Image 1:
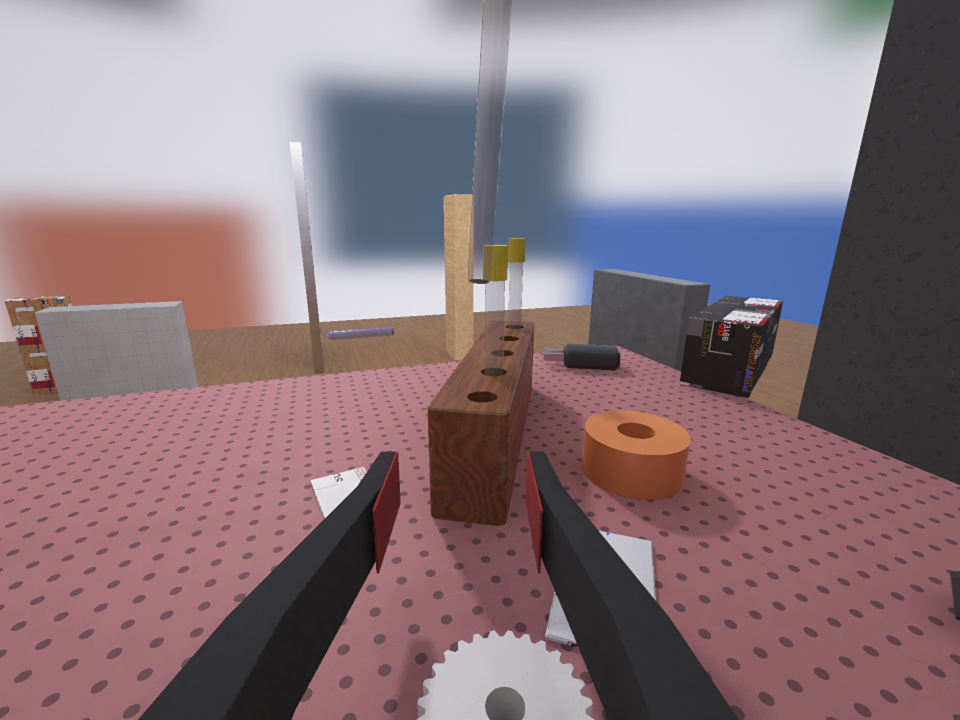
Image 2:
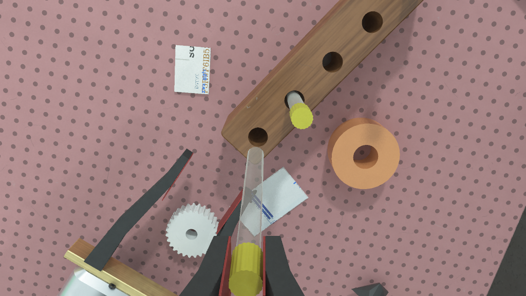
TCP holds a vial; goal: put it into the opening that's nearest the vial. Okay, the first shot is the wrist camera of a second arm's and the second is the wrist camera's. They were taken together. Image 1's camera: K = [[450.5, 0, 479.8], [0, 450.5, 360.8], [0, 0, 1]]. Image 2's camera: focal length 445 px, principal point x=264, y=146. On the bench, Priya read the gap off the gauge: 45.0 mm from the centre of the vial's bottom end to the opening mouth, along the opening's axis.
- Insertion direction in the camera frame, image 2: [0.00, -0.25, 0.97]
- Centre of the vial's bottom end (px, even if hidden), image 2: x=255, y=153
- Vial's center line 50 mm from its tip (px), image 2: x=252, y=201
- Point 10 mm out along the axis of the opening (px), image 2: x=257, y=141
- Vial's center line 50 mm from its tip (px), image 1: x=489, y=129
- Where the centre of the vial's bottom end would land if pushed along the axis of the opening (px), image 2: x=257, y=134
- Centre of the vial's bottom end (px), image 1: x=478, y=281
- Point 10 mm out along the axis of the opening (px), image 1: x=482, y=372
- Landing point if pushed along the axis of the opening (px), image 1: x=478, y=395
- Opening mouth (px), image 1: x=482, y=396
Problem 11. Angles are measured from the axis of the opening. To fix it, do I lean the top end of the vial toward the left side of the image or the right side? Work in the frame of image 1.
Left side
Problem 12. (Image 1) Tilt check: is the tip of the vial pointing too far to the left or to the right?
left
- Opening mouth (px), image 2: x=258, y=137
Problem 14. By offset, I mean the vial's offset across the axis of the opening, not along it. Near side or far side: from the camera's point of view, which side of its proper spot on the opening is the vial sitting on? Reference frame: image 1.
Far side
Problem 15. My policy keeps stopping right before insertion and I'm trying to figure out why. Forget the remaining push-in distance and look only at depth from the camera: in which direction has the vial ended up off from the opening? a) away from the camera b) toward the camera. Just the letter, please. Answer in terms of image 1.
a
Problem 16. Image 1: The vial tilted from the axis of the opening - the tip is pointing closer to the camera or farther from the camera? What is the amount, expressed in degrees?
Farther, 6°
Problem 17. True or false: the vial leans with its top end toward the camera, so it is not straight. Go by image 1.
True
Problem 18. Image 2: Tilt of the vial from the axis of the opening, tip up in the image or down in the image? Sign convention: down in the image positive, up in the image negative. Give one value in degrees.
-7
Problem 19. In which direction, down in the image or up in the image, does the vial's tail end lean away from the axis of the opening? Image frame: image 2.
Down
